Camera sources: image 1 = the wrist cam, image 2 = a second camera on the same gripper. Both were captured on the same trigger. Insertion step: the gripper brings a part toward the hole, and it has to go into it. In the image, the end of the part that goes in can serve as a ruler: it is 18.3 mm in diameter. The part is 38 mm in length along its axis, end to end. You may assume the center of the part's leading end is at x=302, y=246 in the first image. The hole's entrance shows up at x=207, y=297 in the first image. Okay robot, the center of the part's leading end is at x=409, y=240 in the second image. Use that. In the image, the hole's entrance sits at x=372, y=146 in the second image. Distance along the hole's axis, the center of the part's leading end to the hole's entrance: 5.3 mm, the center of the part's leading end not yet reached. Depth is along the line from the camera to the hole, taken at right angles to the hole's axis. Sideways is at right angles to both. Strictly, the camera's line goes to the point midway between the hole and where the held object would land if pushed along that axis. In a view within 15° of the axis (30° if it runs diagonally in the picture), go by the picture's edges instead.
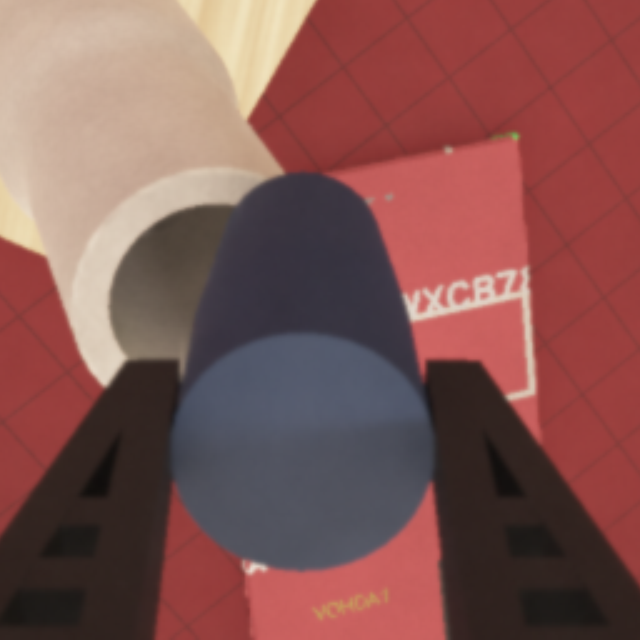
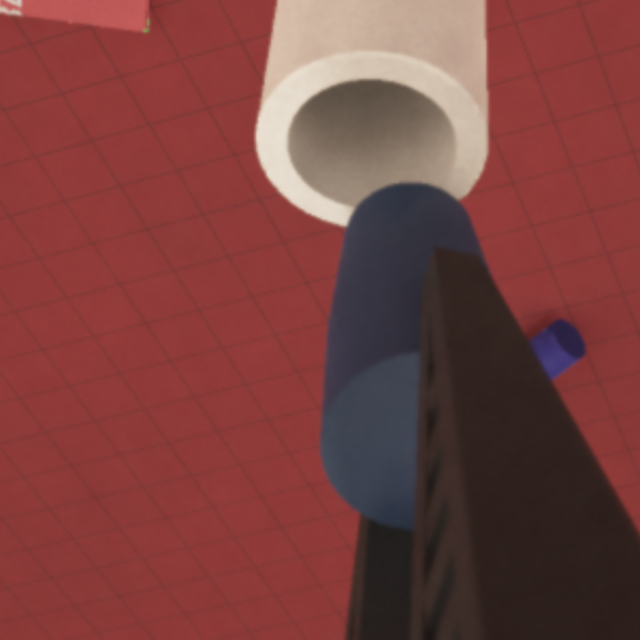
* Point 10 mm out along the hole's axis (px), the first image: x=231, y=342
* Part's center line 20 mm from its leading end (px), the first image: x=302, y=342
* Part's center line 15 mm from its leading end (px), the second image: x=415, y=309
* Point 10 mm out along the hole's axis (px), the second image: x=367, y=206
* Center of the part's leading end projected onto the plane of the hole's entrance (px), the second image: x=410, y=209
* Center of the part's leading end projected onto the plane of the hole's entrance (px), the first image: x=287, y=225
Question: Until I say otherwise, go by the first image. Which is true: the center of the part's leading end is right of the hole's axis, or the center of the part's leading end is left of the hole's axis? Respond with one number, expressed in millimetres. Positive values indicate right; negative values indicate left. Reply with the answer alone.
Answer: 10.1
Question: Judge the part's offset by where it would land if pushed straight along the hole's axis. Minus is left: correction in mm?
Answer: -10.1 mm
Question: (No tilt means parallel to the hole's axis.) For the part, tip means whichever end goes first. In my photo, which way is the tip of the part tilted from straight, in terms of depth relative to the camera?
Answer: Away from the camera
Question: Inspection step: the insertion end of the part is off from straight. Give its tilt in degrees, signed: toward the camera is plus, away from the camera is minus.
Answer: -7°
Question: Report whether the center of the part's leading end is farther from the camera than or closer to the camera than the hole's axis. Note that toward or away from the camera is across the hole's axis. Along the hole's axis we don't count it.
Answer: Closer
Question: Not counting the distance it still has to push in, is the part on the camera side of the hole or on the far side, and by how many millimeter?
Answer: On the camera side, 2.0 mm.
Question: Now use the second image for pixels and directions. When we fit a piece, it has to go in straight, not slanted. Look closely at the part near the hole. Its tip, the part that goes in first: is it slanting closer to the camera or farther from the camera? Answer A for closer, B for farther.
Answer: B
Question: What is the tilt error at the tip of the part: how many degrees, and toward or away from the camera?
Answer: 15° away from the camera
